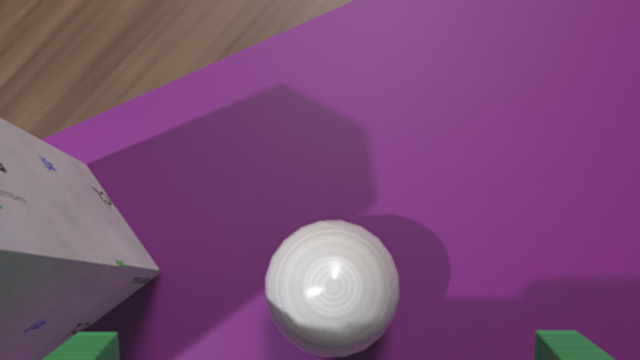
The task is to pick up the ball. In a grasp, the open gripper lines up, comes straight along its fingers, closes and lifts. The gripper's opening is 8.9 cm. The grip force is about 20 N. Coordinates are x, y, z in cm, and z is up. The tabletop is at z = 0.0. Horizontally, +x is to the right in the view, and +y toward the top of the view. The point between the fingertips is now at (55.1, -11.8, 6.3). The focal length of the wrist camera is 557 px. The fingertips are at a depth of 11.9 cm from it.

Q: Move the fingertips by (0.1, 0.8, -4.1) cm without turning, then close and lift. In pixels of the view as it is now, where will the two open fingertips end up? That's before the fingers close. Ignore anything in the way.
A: (174, 314) and (482, 313)

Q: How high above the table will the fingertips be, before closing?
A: 2.2 cm

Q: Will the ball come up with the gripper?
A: Yes
